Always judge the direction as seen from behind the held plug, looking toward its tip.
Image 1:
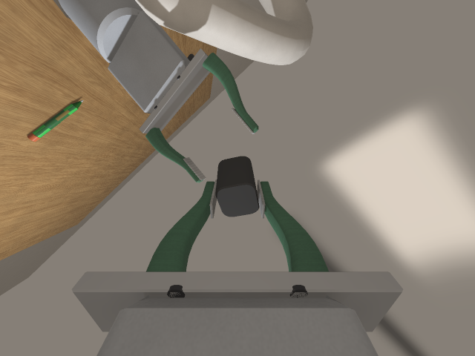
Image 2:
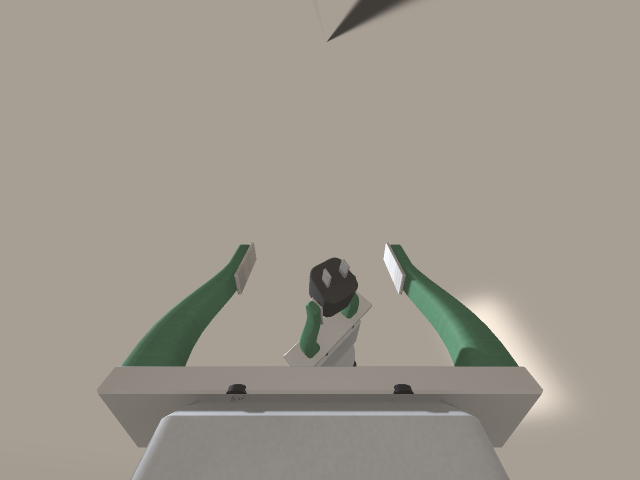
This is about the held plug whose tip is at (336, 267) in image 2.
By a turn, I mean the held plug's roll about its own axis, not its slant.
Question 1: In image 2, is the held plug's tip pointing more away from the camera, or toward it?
Toward
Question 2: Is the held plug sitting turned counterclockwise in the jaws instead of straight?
Yes
